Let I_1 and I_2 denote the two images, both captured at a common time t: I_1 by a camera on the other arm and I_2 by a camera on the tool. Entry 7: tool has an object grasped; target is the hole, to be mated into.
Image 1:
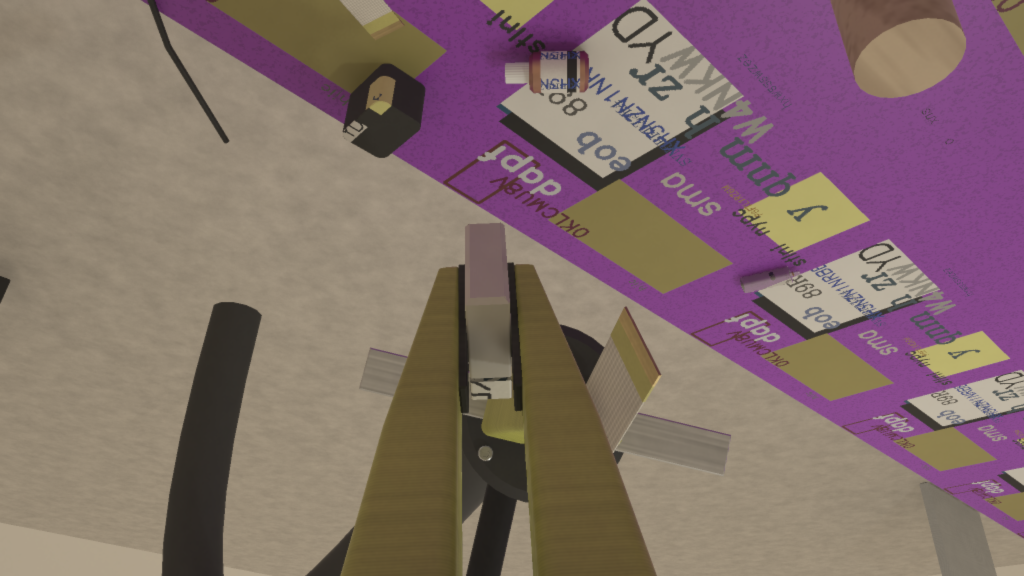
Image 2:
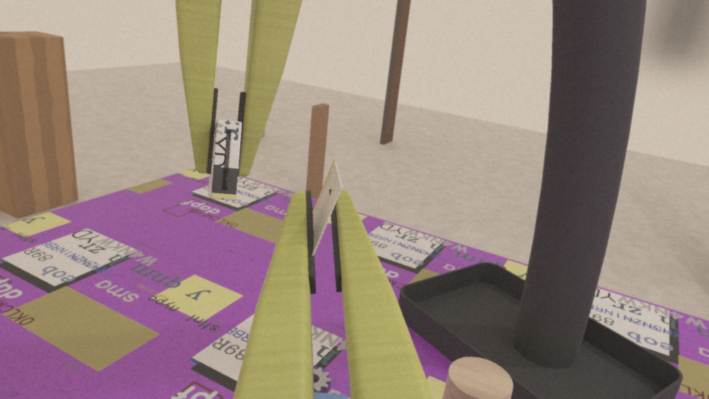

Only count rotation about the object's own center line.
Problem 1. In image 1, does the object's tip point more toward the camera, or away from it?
Toward

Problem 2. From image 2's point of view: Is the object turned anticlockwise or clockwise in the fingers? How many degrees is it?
26° clockwise

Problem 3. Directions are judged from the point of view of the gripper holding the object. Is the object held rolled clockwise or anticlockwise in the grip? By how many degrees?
26° clockwise

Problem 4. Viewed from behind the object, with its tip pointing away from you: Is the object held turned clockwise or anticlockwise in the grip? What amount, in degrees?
26° clockwise

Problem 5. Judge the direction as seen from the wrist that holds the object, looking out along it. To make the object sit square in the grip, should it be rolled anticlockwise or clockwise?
Anticlockwise
